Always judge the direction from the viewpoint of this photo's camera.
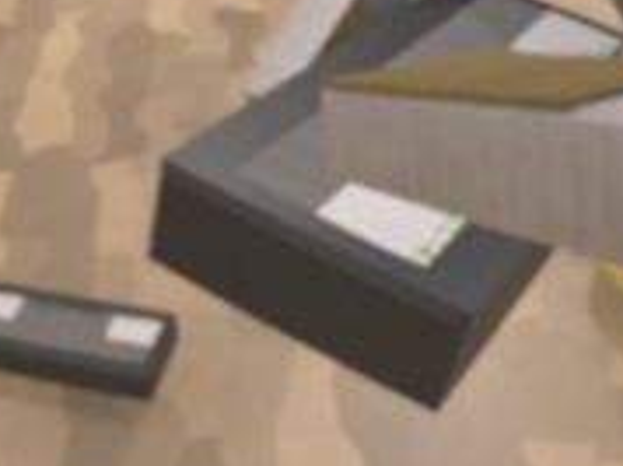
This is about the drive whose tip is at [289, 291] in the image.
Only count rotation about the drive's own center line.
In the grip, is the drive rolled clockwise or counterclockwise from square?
clockwise

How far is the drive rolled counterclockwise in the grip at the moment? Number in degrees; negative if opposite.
-12
